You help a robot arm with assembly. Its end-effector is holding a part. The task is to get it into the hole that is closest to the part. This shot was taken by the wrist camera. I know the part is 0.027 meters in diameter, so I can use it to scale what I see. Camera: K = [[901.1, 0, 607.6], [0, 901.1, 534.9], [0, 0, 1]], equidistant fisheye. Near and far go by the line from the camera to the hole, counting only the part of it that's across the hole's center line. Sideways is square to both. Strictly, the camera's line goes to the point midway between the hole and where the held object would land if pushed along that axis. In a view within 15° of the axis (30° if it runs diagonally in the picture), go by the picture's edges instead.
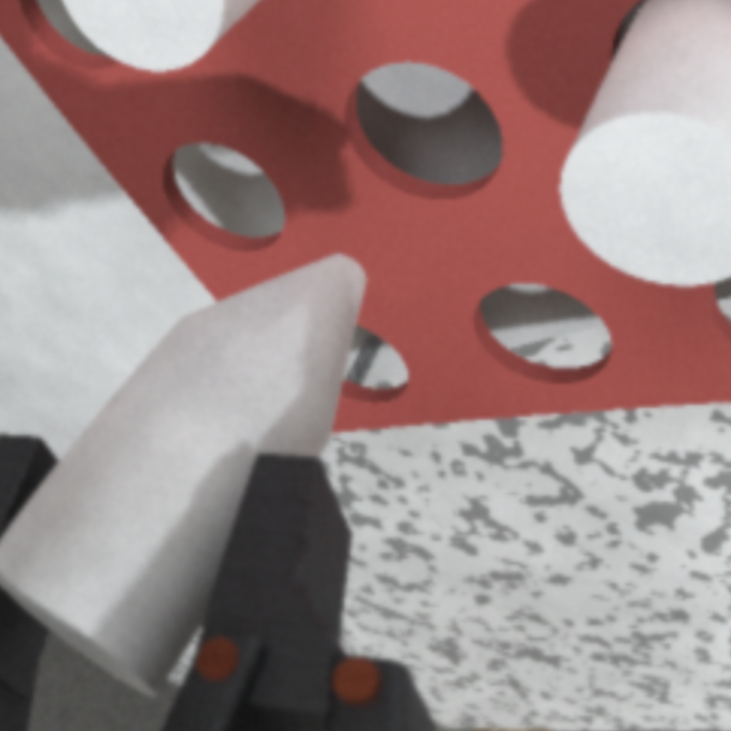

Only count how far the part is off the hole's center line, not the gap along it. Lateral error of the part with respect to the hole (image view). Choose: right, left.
Right

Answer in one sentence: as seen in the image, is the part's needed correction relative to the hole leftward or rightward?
Its needed correction is leftward.

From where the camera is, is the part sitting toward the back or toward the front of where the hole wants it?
front

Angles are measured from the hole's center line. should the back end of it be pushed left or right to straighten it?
right
